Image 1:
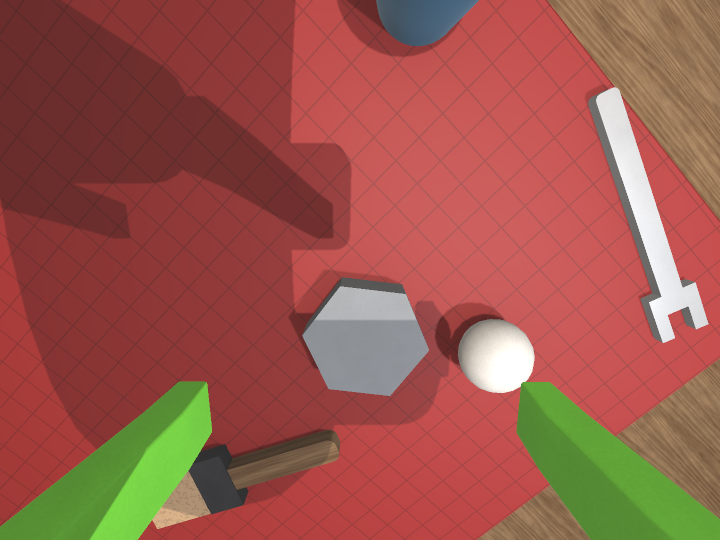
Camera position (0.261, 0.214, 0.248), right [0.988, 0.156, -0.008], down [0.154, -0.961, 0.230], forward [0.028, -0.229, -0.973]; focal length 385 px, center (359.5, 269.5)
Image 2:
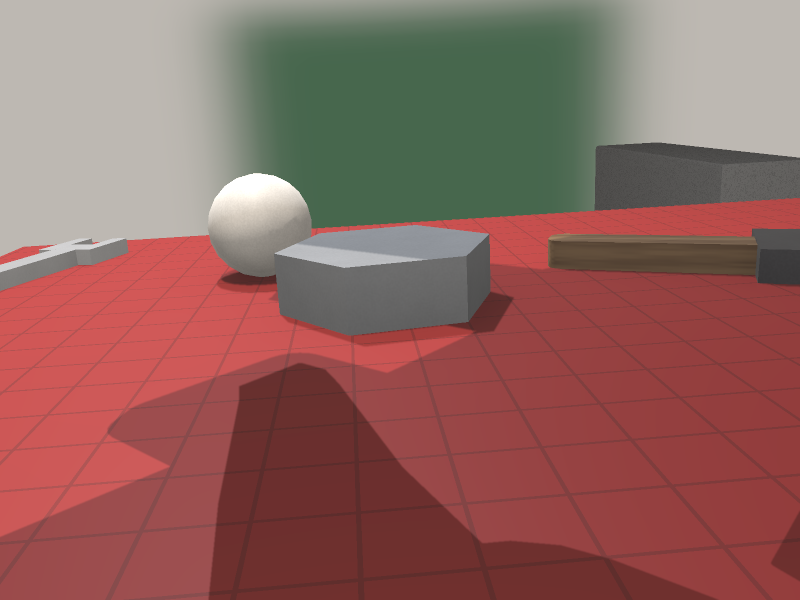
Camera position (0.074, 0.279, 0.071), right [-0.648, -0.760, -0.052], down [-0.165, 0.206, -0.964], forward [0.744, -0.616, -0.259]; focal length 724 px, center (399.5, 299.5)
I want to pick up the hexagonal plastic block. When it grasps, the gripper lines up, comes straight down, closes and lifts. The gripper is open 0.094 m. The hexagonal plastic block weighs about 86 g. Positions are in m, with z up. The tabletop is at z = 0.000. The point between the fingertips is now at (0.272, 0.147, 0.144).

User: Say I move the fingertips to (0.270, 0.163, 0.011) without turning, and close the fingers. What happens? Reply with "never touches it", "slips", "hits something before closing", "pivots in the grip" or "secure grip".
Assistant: never touches it
